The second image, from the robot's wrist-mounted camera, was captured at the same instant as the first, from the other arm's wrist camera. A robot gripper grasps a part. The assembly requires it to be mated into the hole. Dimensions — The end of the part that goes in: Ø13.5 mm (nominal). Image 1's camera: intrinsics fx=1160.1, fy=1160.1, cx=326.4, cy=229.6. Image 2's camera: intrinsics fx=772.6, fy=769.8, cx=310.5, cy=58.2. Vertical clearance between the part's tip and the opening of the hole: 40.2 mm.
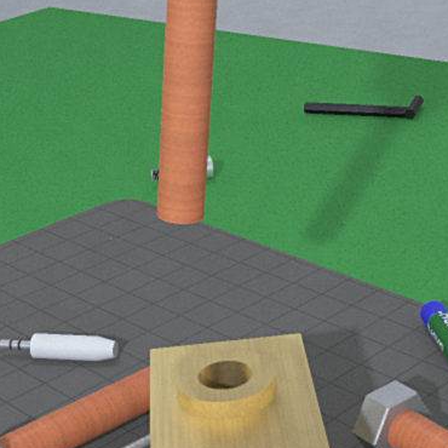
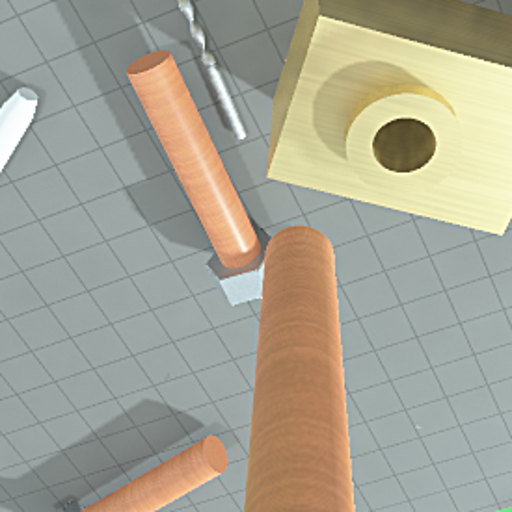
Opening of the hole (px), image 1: (225, 374)
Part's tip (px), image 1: (180, 215)
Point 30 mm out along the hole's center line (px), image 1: (216, 280)
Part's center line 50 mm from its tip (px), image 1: (189, 44)
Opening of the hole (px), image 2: (404, 145)
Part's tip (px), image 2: (299, 256)
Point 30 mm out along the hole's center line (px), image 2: (421, 219)
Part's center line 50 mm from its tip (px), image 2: (299, 450)
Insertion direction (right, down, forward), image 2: [-0.01, -0.41, 0.91]
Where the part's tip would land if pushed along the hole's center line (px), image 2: (300, 150)
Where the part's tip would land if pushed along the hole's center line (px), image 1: (193, 337)
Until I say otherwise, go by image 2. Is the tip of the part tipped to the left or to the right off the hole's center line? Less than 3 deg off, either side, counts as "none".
none
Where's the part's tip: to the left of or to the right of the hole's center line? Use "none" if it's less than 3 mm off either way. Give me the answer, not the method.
Left
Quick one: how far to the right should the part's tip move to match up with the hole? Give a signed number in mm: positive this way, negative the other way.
25
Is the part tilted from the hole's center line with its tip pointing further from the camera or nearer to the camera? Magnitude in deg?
Further, 8.3 deg
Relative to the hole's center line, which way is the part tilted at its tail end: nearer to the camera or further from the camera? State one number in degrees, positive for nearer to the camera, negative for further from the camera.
8.3
